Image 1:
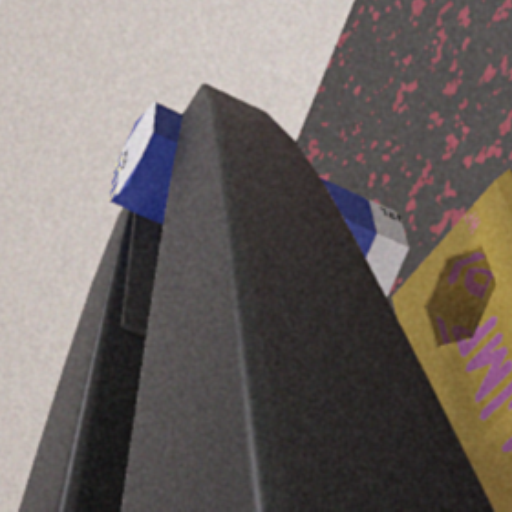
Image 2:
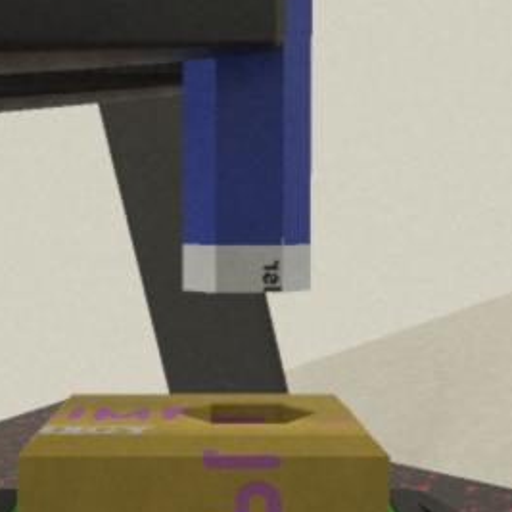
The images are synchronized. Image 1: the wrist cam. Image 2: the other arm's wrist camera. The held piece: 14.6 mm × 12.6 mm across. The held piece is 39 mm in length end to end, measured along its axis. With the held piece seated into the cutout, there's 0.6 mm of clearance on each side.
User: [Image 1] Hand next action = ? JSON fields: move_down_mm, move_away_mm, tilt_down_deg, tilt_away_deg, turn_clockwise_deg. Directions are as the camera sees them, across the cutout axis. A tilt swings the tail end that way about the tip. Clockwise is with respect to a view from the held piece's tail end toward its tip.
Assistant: {"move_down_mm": 0.0, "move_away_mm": 0.0, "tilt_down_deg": 0, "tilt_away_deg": 0, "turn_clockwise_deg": 0}
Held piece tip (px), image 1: [378, 260]
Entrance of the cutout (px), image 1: [458, 295]
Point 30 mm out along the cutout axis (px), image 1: [283, 218]
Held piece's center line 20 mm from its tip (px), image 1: [257, 206]
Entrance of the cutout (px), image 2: [246, 412]
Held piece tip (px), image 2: [246, 290]
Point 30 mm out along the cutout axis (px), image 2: [247, 150]
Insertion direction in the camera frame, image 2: [0.00, 1.00, 0.07]
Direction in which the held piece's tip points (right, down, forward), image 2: [0.00, 1.00, 0.07]
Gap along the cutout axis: 14.1 mm
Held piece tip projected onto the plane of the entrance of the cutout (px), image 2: [246, 412]
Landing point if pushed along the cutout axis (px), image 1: [458, 295]
